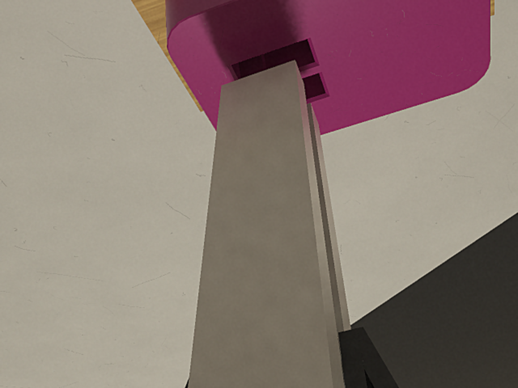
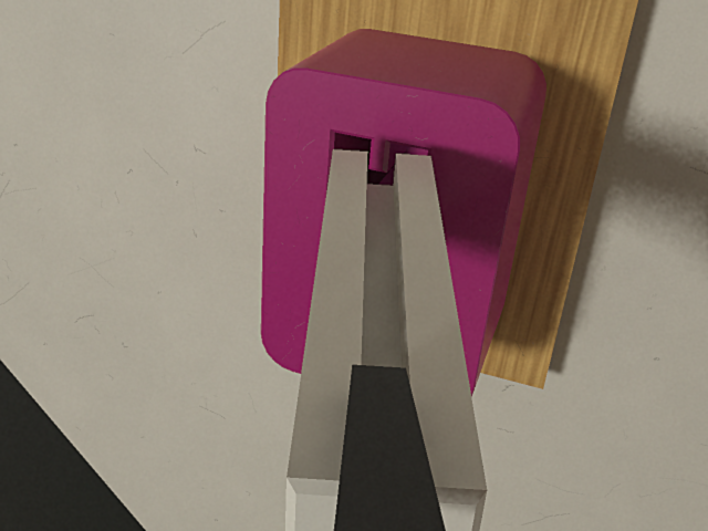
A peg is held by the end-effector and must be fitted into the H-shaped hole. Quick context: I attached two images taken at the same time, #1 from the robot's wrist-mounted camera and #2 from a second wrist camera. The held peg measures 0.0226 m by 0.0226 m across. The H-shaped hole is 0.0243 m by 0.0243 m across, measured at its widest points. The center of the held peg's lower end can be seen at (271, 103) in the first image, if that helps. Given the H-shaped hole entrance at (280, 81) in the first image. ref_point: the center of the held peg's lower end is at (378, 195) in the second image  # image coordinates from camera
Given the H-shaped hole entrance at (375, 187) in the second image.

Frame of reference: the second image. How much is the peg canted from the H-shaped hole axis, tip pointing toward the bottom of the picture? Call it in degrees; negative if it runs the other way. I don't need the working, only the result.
-0.5
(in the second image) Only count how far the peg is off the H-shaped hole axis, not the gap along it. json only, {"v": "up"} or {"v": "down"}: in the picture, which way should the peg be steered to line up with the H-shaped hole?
{"v": "down"}
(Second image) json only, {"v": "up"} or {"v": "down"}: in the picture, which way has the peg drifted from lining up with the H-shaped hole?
{"v": "up"}
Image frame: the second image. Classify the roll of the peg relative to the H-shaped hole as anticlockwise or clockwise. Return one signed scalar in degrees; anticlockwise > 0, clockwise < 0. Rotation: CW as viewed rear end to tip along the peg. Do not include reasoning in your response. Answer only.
+1.1
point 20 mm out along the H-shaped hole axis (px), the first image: (290, 128)
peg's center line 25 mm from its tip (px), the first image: (272, 149)
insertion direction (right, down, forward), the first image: [-0.12, -0.80, 0.58]
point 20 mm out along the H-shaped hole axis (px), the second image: (349, 218)
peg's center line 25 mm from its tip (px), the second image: (378, 243)
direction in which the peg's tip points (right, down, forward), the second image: [0.03, -0.48, 0.88]
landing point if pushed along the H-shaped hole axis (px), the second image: (392, 178)
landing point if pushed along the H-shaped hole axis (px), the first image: (266, 76)
